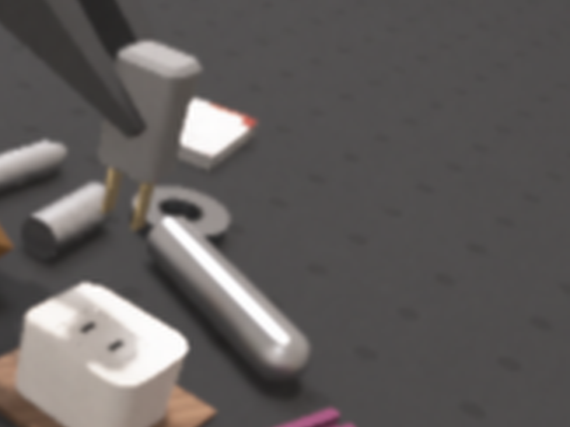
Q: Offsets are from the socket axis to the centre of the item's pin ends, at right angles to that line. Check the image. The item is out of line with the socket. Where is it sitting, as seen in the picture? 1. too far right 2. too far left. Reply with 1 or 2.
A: 2
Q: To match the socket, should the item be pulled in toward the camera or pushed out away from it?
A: Pulled in
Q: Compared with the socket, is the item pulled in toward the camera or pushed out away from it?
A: Pushed out
